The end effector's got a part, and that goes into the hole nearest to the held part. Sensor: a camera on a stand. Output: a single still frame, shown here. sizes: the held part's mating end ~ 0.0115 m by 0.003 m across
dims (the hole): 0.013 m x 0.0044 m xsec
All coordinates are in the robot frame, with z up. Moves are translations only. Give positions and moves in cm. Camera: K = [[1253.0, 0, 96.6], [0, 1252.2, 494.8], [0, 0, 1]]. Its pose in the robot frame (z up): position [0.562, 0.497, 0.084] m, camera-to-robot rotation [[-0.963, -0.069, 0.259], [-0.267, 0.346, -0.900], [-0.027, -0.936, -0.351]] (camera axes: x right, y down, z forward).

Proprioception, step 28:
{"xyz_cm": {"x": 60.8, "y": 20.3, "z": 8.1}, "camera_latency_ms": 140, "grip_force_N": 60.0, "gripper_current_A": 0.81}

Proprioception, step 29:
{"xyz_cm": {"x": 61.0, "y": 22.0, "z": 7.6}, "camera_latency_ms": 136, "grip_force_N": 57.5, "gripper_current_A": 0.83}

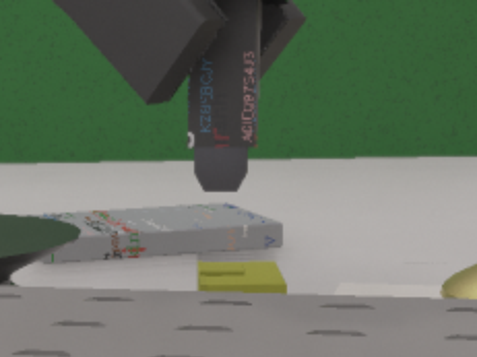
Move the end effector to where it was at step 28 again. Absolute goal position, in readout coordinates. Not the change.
{"x": 60.8, "y": 20.3, "z": 8.1}

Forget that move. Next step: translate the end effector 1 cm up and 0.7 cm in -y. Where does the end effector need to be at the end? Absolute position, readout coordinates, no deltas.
{"x": 61.0, "y": 21.3, "z": 8.6}
